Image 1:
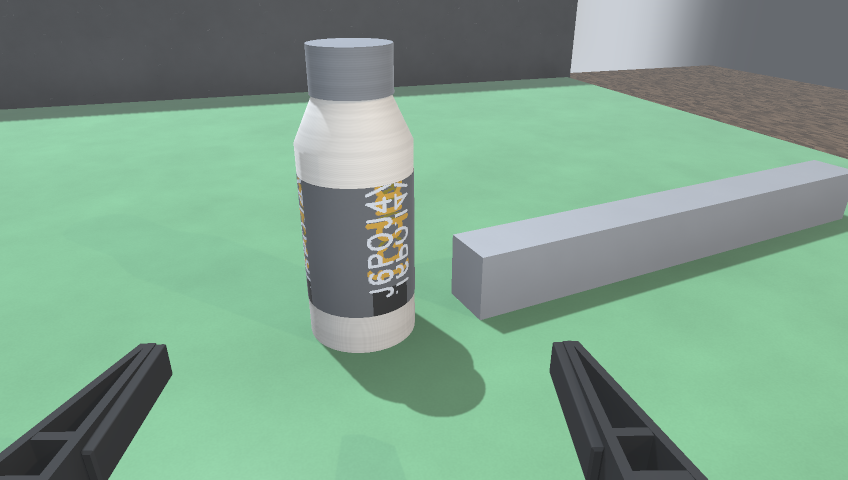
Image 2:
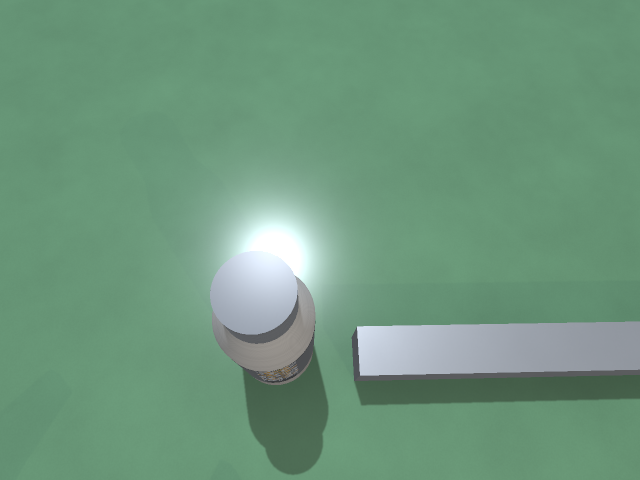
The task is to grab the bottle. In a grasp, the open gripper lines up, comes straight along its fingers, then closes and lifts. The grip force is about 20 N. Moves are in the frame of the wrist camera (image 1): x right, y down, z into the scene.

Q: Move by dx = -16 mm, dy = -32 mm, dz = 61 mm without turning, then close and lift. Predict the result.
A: A finger catches its edge, and pushes it aside.

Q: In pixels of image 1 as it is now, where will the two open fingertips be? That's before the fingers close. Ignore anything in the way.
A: [203, 224] and [460, 223]

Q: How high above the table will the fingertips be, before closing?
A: 50 mm

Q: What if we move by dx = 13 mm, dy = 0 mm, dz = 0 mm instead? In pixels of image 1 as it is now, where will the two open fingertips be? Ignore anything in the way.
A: [228, 358] and [608, 356]

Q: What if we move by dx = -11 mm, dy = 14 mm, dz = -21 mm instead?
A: [61, 456] and [519, 452]

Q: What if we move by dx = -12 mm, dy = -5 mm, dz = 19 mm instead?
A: [154, 325] and [486, 323]
